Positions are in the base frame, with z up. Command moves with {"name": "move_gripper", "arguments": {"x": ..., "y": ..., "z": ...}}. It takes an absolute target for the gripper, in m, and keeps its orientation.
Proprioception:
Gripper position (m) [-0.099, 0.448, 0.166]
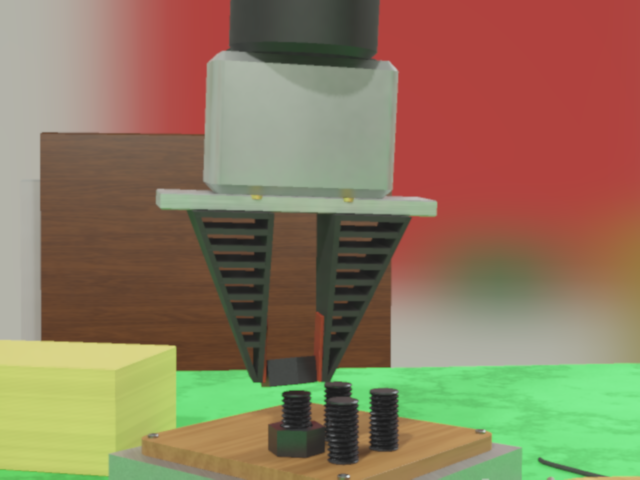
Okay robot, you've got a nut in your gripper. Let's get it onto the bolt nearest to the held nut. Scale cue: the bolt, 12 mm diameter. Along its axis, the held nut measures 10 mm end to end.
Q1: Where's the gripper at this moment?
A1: [-0.099, 0.448, 0.166]
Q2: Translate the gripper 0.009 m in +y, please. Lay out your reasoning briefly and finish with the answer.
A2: Now at [-0.099, 0.448, 0.166]
Move by [0.000, 0.009, 0.000]
x: -0.099 + 0.000 = -0.099
y: 0.448 + 0.009 = 0.457
z: 0.166 + 0.000 = 0.166
So: {"name": "move_gripper", "arguments": {"x": -0.099, "y": 0.457, "z": 0.166}}
